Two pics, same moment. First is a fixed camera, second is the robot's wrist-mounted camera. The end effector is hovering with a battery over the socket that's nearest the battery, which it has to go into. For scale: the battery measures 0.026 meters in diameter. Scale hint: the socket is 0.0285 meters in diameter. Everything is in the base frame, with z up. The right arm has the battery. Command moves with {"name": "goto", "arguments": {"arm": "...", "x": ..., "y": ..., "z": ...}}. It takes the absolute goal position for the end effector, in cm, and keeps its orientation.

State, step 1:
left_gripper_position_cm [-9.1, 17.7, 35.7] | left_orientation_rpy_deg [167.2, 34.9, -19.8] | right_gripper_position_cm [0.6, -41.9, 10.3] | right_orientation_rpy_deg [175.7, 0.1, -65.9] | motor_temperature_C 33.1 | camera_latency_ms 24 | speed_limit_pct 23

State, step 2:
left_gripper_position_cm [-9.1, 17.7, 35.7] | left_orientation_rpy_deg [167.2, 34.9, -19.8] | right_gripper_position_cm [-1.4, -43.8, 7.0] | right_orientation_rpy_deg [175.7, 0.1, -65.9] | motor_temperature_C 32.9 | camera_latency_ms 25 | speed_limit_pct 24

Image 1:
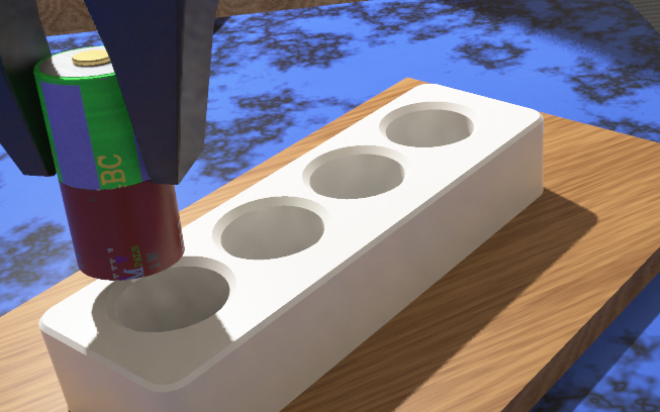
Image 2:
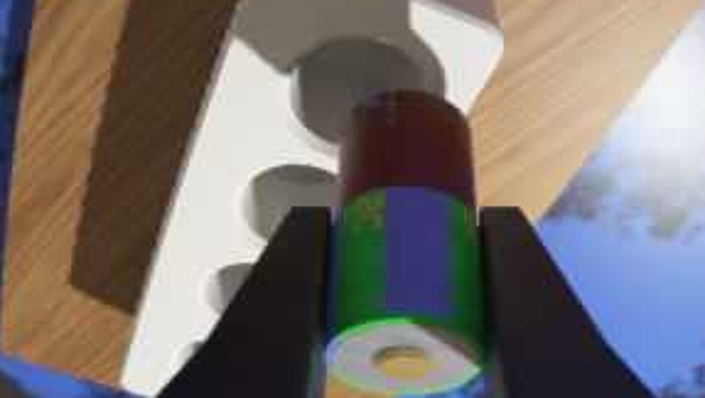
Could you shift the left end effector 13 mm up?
{"name": "goto", "arguments": {"arm": "left", "x": -9.1, "y": 17.7, "z": 37.0}}
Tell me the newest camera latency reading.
25 ms
